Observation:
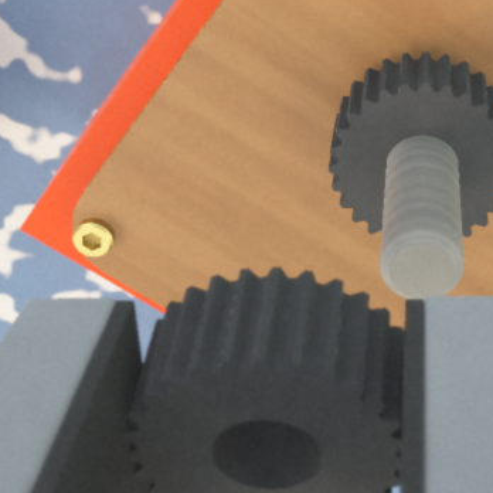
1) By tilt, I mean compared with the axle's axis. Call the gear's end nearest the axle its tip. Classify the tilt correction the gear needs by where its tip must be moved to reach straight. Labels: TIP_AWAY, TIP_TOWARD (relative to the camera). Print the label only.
TIP_AWAY
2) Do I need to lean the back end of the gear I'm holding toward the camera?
Yes.
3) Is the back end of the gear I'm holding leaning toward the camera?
No.
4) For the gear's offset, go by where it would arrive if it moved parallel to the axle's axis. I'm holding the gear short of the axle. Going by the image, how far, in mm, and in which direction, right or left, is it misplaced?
15 mm, left
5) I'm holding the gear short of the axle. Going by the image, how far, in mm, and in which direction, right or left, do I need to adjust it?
15 mm, right
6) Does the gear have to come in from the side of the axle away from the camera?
No
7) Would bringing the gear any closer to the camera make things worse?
Yes
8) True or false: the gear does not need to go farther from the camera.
False
